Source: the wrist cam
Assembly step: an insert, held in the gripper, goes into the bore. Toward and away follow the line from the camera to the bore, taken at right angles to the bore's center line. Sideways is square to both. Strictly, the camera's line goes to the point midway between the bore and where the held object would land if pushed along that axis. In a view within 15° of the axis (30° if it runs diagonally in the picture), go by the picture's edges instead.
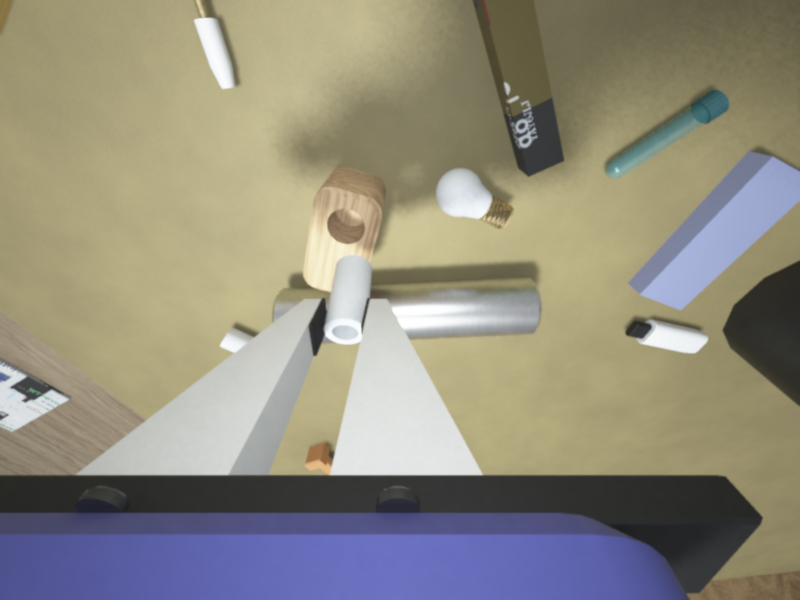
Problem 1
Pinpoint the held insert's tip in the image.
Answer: [354, 268]
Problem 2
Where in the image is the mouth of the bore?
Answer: [345, 227]
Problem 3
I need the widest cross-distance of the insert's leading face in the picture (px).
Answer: 36 px
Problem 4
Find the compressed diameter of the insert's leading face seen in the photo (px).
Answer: 26 px
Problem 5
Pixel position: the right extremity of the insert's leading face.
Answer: [371, 272]
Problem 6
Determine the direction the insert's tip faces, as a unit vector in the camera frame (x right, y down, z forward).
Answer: [-0.02, -0.74, 0.68]
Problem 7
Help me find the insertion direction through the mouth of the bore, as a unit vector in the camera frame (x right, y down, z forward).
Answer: [-0.01, -0.56, 0.83]
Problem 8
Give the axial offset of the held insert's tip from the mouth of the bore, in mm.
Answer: 18.8 mm
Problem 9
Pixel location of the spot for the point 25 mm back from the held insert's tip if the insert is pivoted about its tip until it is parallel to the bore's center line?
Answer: [342, 311]
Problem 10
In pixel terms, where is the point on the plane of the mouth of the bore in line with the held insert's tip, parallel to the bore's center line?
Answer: [360, 244]
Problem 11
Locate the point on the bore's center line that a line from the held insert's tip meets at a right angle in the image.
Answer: [337, 248]
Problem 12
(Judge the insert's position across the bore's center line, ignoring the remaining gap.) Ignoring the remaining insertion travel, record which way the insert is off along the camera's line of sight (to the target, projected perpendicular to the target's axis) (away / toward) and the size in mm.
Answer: Away, 5.2 mm
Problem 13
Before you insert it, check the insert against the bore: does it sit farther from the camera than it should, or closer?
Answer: Farther
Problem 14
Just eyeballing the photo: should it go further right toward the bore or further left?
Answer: It should go further left.
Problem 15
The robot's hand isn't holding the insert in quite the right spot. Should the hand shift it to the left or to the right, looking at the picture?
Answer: It should shift it to the left.
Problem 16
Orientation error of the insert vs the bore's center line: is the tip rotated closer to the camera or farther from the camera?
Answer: Closer
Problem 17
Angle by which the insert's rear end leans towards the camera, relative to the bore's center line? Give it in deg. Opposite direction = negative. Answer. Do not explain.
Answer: -12
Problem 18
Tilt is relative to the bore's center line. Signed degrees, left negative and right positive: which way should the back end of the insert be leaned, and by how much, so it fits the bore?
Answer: -5°
